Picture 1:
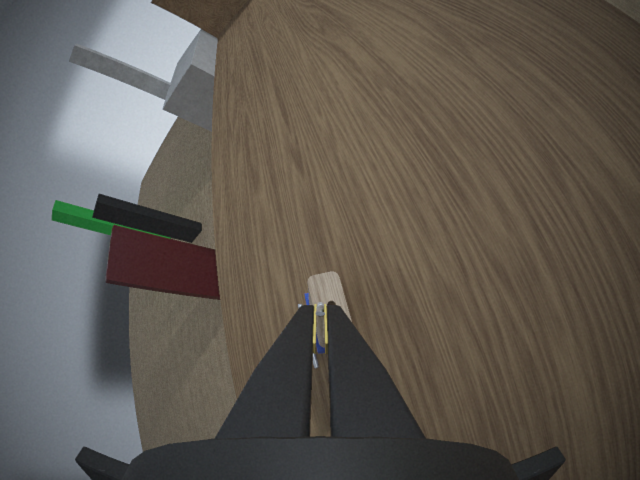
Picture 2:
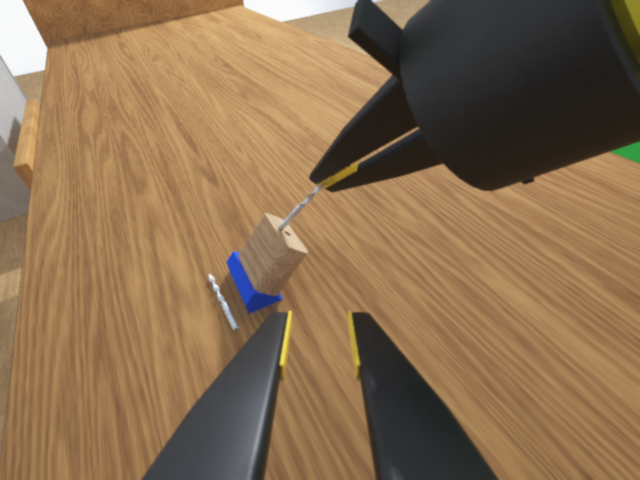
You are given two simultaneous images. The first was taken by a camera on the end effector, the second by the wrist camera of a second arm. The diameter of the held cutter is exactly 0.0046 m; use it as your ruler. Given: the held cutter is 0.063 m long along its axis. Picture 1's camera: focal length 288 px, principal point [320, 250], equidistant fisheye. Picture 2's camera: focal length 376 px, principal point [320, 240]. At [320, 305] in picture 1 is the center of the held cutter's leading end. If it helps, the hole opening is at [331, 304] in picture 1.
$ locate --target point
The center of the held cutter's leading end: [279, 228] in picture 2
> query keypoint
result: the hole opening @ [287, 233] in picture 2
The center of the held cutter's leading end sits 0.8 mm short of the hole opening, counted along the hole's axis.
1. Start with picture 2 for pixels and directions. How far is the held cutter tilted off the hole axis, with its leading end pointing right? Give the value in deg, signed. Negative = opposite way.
-8

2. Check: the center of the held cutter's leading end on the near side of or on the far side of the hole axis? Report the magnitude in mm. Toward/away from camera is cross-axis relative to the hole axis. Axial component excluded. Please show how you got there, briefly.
Picture 2: leading end at [279, 228], hole at [287, 233]
Picture 1: leading end at [320, 305], hole at [331, 304]
Let g be the gap along the axis, d the offset away from picture 2's camera, and s the offset to the right in picture 2
s ≈ -6.7 mm
In picture 2 it looks -0.5 mm out along the axis: 0.95 g + 0.31 d = -0.5
In picture 1 it looks -1.8 mm out along the axis: 0.29 g + 0.93 d - 0.24 s = -1.8
Solving: g = 0.7 mm, d = -3.9 mm
=> Near side, 3.9 mm

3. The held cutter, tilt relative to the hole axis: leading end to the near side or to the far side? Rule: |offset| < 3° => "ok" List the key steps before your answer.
If it were straight, the held cutter would be seen about 72° from end-on
It's seen about 53° from end-on
Its rear end leans 72 - 53 = 19° to the near side, so its leading end points to the far side
=> Far side
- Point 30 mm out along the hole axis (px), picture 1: [334, 290]
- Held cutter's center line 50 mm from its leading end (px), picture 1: [320, 311]
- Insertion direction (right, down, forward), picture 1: [-0.02, 0.46, 0.89]
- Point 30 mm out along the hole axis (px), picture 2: [309, 201]
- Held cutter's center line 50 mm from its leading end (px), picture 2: [320, 185]
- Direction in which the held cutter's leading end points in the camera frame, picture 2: [-0.61, 0.57, 0.56]
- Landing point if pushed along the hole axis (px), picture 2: [279, 229]
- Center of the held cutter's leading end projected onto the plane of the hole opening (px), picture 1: [320, 305]

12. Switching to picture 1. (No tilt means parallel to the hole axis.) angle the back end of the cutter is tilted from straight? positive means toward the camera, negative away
+20°
